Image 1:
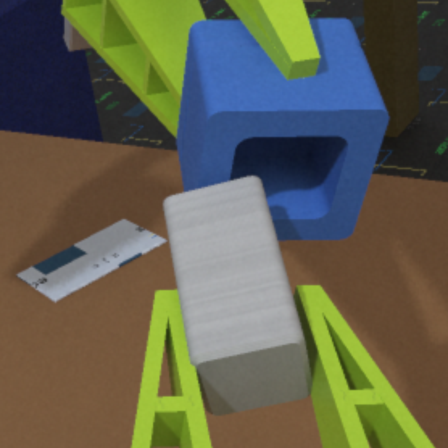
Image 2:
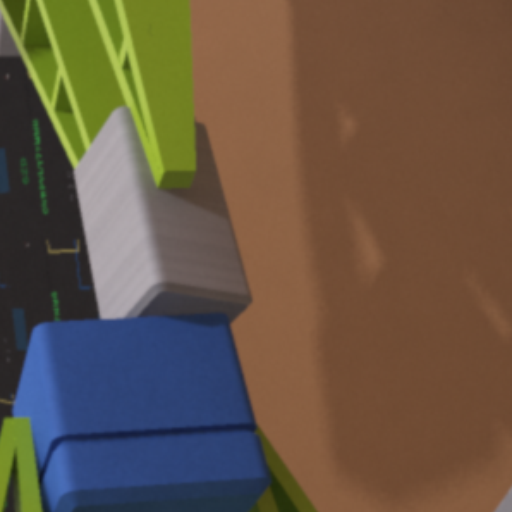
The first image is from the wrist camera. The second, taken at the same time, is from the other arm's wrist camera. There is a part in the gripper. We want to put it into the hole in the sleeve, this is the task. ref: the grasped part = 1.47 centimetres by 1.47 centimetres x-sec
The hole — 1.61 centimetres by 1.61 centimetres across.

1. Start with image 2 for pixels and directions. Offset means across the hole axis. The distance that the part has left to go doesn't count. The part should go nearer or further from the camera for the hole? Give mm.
Further, 6.4 mm.
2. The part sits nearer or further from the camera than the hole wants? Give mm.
Nearer, 6.4 mm.
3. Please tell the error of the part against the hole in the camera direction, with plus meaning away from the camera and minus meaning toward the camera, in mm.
-6.4 mm
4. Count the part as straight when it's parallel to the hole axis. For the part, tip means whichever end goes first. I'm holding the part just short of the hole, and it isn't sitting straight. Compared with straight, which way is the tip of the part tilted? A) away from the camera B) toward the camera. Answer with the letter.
B
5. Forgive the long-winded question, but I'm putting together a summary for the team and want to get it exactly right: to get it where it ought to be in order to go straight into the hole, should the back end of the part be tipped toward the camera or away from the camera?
Toward
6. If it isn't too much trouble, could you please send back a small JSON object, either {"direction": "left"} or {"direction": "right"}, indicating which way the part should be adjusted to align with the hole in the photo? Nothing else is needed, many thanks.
{"direction": "left"}
